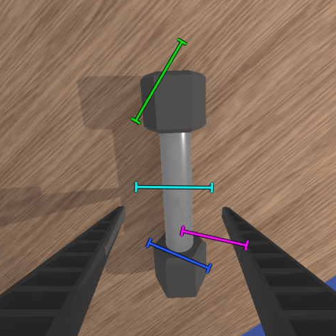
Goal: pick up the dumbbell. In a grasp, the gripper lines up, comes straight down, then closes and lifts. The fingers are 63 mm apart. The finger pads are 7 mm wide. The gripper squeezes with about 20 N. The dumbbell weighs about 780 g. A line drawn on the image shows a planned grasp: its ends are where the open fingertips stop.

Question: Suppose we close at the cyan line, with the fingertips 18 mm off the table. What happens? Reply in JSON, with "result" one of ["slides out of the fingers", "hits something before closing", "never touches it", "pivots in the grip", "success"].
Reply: {"result": "success"}
